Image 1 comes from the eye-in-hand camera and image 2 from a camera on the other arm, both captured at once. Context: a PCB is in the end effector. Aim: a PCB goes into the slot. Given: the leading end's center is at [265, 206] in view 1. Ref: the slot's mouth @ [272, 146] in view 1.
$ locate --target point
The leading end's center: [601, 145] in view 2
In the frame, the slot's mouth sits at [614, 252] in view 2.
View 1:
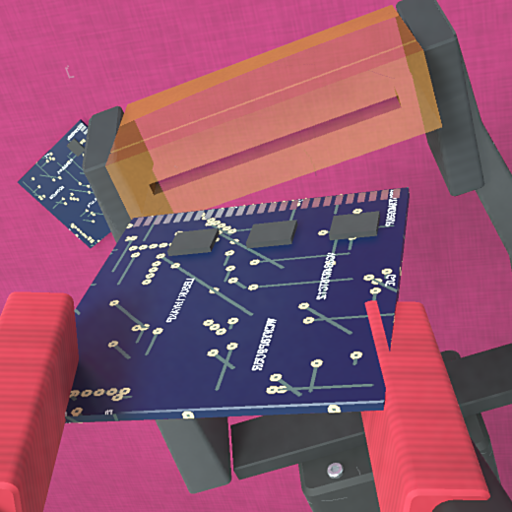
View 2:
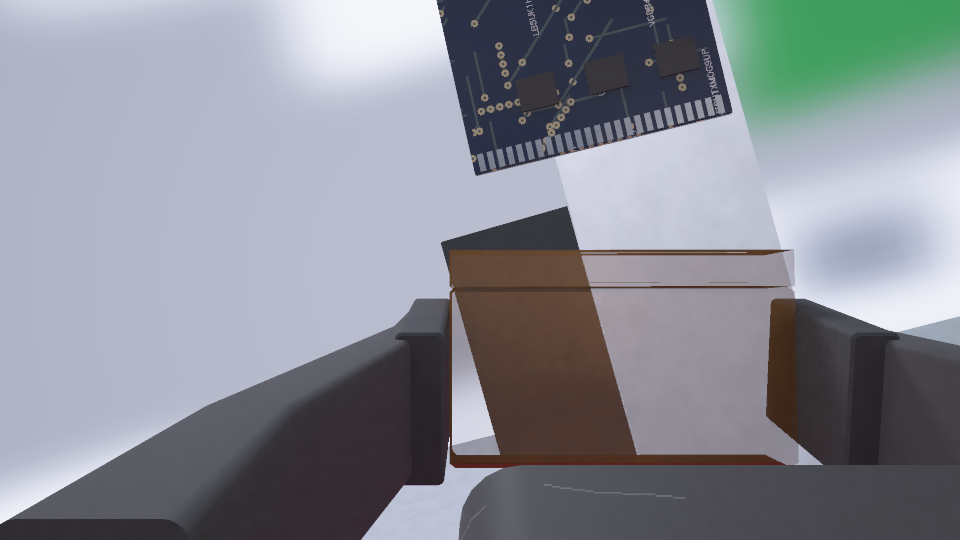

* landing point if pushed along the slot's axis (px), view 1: [262, 163]
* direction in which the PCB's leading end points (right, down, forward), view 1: [0.19, -0.60, 0.78]

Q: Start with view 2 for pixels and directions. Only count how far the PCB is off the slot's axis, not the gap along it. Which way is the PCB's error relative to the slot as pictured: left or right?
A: Left

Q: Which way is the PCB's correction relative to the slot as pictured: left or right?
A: Right

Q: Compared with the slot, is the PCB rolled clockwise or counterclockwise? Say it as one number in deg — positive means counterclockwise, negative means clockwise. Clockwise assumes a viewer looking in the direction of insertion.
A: -8
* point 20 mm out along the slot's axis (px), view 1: [275, 185]

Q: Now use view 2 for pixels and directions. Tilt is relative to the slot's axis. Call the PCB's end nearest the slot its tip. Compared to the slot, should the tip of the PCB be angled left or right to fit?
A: Left.

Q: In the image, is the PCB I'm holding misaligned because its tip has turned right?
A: Yes

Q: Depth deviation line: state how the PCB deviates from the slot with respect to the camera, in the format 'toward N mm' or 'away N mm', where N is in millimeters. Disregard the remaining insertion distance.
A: toward 3.1 mm

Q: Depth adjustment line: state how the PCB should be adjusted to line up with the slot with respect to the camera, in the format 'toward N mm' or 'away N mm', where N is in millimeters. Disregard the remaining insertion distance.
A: away 3.1 mm
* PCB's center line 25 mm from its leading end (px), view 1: [237, 279]

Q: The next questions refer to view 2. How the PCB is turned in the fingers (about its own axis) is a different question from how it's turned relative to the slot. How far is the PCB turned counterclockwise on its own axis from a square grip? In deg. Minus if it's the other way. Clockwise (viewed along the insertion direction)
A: 15
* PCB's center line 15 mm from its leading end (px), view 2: [584, 72]
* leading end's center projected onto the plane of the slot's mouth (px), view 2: [602, 251]

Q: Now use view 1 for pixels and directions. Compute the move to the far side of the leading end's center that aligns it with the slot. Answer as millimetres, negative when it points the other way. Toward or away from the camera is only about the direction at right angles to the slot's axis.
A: -3.3

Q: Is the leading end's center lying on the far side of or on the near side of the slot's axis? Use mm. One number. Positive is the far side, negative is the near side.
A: 3.3
